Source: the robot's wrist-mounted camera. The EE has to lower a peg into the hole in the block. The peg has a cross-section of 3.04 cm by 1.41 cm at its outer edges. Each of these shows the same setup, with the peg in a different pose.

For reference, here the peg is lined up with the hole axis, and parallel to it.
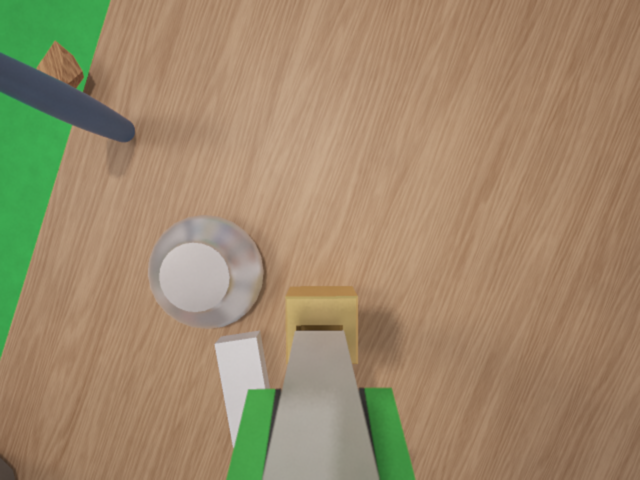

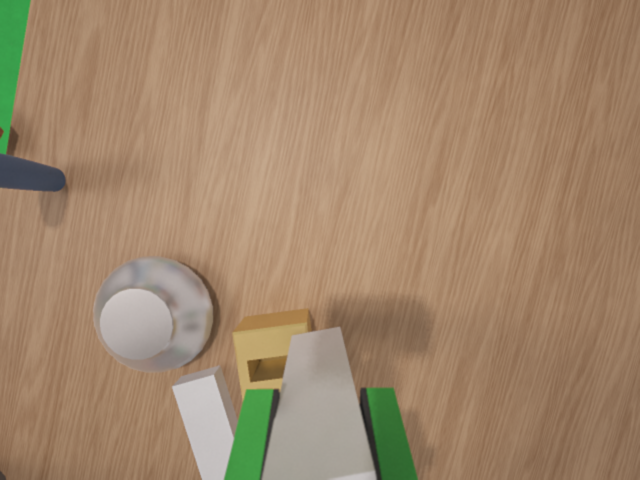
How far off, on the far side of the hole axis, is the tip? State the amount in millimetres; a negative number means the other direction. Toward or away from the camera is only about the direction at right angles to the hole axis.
-22.6
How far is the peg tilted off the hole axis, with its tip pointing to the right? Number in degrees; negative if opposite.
-1
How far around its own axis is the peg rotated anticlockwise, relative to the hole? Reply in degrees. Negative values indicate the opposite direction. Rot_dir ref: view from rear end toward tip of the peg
3
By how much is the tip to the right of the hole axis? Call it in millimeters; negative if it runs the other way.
25.2

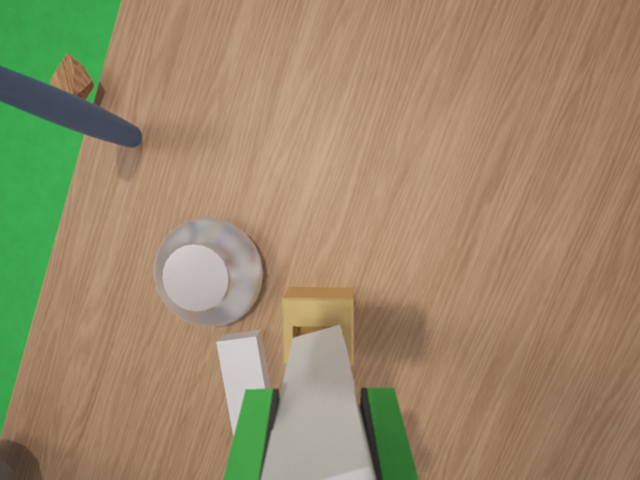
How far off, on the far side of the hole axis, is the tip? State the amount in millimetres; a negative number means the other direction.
-2.5
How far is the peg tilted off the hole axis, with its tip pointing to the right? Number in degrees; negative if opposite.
-3
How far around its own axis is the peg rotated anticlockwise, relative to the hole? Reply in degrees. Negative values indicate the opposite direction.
15
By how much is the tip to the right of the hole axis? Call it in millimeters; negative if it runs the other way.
3.0

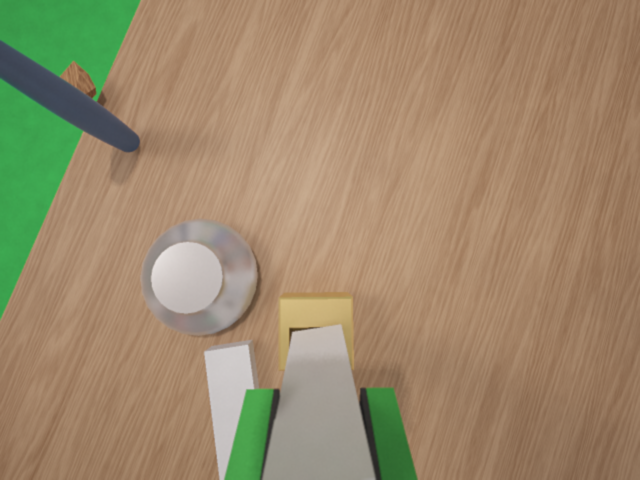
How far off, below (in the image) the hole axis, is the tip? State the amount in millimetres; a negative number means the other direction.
-0.5
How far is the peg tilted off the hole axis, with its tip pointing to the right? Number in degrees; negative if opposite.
0
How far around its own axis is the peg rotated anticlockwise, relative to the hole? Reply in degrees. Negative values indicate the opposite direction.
9
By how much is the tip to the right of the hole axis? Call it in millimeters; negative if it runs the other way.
3.2

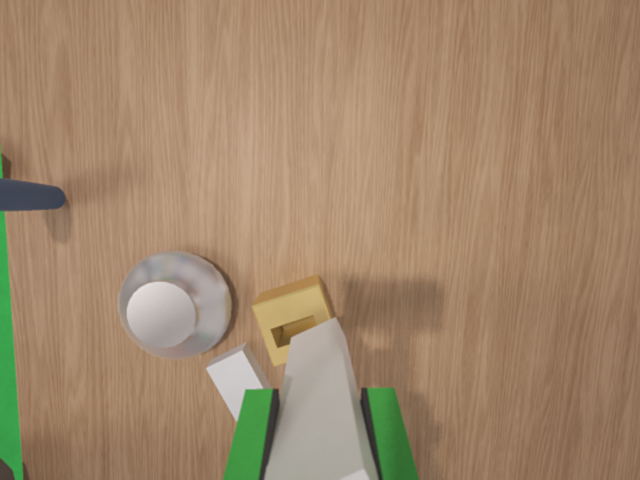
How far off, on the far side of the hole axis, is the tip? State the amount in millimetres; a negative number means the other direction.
-4.1
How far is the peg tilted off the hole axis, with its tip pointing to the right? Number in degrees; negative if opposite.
0
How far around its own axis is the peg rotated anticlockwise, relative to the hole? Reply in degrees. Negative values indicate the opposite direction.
7
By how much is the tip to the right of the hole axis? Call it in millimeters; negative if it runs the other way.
15.2

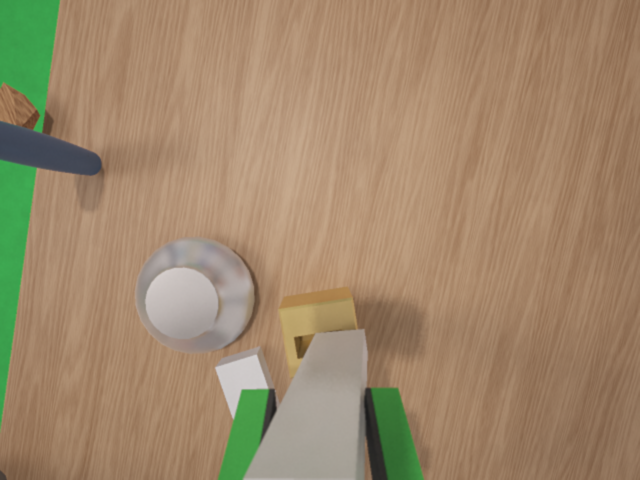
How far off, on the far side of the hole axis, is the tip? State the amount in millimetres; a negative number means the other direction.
-1.2
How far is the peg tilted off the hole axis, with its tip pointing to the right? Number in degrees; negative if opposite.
10
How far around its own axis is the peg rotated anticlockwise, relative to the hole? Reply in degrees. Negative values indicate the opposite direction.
-1
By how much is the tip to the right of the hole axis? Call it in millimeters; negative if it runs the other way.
13.5

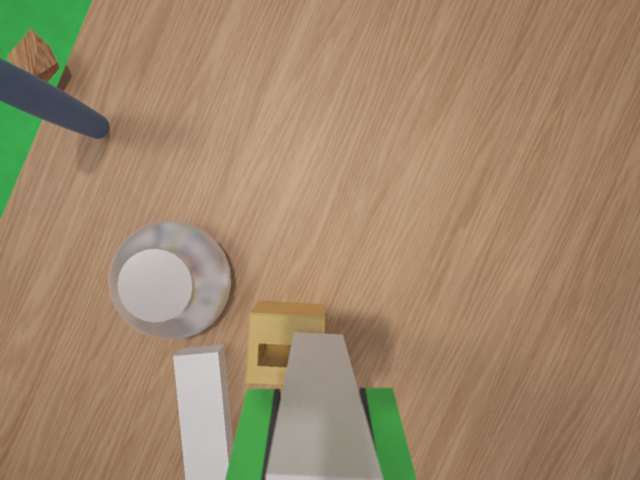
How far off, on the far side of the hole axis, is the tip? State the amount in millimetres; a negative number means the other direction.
-10.0
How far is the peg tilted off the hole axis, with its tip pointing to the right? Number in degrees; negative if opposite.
0
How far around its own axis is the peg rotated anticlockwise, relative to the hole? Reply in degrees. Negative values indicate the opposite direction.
0
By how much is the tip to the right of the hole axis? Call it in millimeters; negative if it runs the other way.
21.2

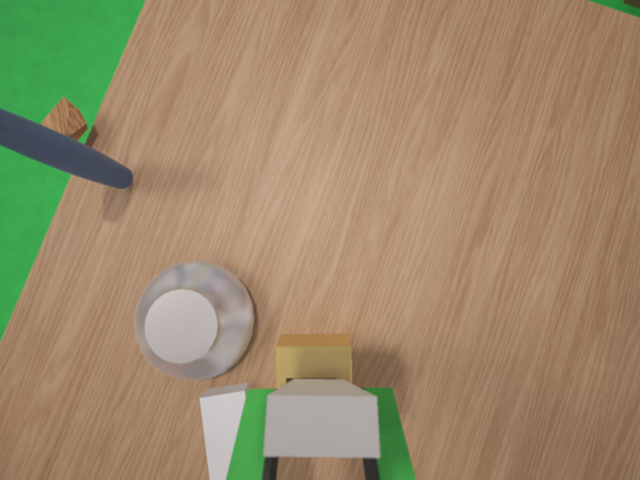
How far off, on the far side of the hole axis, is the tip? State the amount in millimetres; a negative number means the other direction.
-0.3
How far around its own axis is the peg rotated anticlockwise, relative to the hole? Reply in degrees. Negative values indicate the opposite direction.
-1
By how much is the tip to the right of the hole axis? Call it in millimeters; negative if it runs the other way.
4.6
